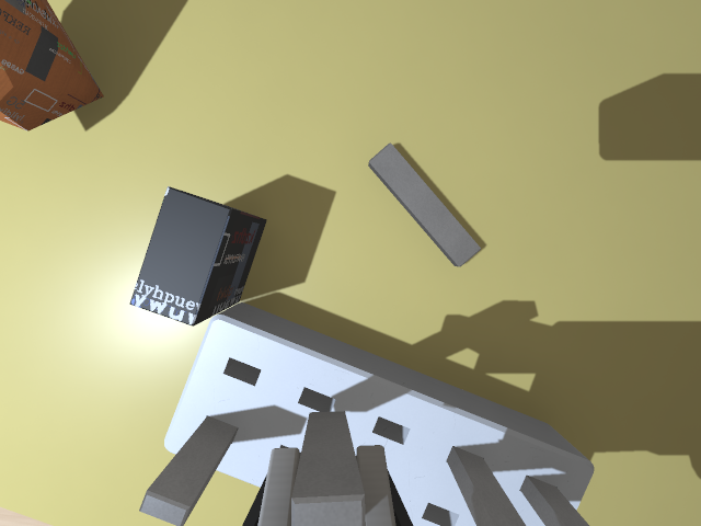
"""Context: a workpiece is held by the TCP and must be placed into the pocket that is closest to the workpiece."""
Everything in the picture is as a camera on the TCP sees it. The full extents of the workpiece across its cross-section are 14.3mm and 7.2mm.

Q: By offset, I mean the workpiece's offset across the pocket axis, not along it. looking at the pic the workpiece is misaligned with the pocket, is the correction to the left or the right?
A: to the left

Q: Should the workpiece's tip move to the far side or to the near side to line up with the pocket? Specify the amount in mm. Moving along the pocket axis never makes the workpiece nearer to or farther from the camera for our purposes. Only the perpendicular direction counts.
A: 1.9 mm to the near side

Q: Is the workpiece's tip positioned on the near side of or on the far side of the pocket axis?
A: far side

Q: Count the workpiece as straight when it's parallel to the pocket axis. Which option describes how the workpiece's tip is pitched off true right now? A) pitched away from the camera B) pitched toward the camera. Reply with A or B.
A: A

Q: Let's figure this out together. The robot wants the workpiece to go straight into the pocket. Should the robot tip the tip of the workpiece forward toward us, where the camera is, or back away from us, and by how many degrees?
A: Forward toward us, 15.6 degrees.

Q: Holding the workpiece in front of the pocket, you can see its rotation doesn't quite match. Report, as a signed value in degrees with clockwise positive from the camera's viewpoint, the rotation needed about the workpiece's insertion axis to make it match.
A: +22.5 degrees

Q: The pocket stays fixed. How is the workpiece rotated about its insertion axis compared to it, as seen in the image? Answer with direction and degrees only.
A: counterclockwise 22.5 degrees

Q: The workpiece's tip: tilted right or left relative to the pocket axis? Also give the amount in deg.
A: 1.3° left

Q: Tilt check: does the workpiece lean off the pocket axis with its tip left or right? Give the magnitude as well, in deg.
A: 1.3° left

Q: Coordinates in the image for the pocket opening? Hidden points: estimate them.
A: [316, 401]

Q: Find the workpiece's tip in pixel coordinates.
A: [327, 420]

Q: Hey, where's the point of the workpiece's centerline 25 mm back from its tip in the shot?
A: [327, 441]

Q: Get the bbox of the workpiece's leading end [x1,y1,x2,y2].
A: [311, 412, 343, 429]

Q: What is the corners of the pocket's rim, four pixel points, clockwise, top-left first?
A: [304, 386], [336, 399], [329, 415], [297, 403]

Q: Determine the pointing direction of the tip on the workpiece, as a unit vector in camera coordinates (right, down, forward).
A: [-0.06, 0.22, 0.97]

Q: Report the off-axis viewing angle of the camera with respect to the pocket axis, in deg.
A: 26.7

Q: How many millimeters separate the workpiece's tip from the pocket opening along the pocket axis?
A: 10.7 mm

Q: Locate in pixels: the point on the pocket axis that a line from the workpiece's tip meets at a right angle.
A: [314, 414]

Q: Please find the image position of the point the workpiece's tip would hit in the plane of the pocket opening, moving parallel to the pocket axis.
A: [328, 407]

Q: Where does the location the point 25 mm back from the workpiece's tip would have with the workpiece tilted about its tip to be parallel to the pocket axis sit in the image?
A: [322, 462]
